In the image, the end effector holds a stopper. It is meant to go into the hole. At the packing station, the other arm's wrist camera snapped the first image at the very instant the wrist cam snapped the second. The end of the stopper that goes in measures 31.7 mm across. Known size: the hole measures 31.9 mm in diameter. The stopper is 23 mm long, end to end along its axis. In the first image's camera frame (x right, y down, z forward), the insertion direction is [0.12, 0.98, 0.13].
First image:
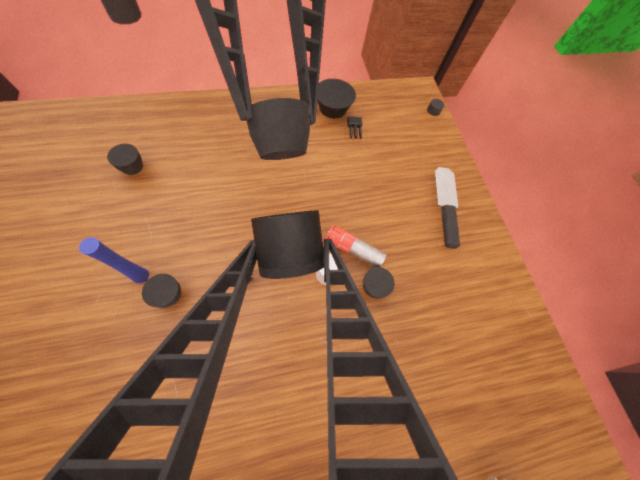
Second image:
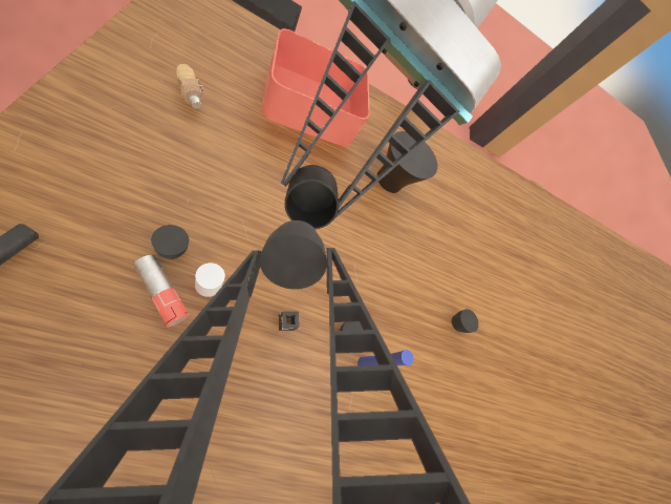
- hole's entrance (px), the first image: (285, 214)
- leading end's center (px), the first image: (283, 155)
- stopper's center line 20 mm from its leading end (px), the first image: (278, 116)
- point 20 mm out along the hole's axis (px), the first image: (279, 174)
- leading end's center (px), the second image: (296, 239)
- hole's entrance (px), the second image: (311, 206)
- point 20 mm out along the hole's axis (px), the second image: (310, 220)
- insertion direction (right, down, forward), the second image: [-0.03, -0.55, 0.83]
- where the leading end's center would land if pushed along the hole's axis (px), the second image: (300, 215)
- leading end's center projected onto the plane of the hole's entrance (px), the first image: (291, 213)
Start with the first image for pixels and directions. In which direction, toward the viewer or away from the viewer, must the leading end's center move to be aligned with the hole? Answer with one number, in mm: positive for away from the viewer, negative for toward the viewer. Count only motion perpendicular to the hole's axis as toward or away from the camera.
-9.2
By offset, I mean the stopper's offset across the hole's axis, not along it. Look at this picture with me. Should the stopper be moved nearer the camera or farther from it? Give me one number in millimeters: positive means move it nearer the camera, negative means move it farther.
+9.2 mm
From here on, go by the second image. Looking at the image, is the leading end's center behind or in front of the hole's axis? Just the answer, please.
behind
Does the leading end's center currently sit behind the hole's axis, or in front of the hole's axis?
behind
